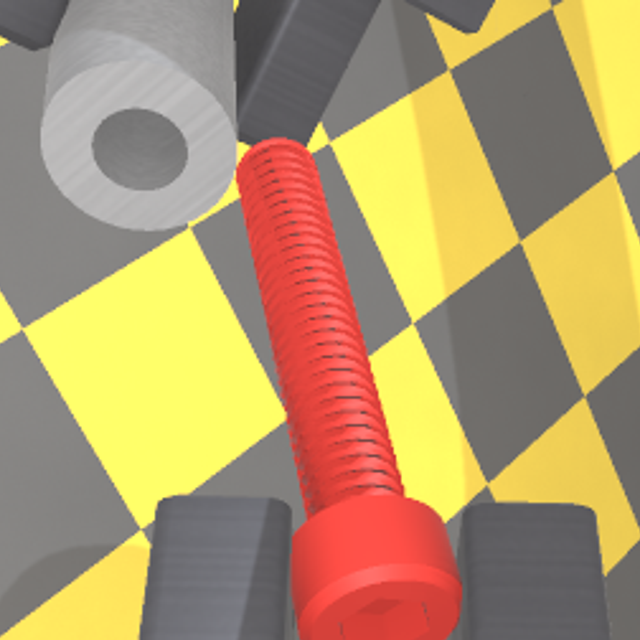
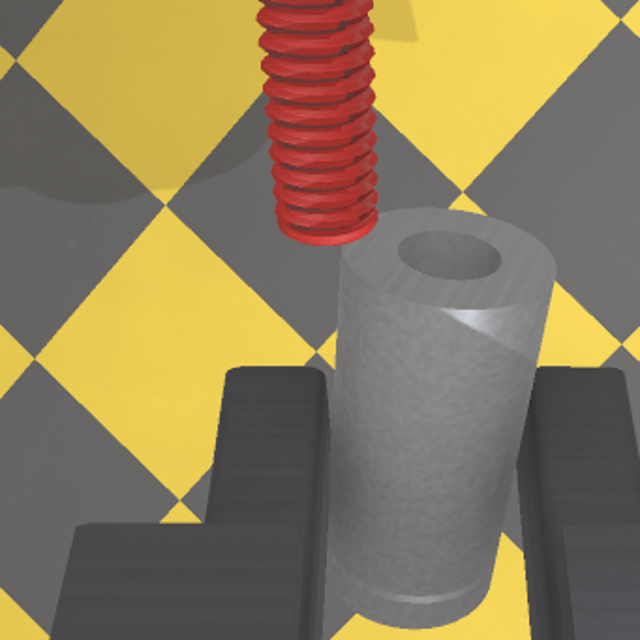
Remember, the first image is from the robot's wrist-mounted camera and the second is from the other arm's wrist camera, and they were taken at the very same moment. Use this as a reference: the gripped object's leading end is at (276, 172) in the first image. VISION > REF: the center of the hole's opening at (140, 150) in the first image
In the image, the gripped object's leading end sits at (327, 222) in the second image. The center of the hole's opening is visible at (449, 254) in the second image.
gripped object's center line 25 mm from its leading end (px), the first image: (309, 311)
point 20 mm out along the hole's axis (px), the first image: (135, 256)
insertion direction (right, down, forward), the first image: [-0.08, -0.80, 0.59]
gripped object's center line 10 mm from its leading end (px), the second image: (321, 122)
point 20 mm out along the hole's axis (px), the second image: (474, 68)
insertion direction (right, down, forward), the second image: [-0.10, 0.78, 0.62]
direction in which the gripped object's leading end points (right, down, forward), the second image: [0.00, 0.75, 0.66]
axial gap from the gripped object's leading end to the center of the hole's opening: 7 mm
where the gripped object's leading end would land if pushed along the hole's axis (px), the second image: (324, 288)
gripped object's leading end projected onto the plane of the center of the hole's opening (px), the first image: (274, 136)
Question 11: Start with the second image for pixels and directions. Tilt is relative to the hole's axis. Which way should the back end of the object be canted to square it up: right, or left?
It should be canted right.
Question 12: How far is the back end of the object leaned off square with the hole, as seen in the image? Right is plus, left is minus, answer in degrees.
-5.4°
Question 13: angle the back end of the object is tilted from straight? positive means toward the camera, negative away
+3.3°
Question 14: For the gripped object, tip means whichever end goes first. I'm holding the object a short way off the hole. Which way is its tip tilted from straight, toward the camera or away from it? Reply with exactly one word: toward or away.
away
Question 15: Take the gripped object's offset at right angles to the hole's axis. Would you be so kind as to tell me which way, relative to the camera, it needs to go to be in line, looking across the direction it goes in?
Away from the camera
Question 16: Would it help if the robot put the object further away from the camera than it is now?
Yes
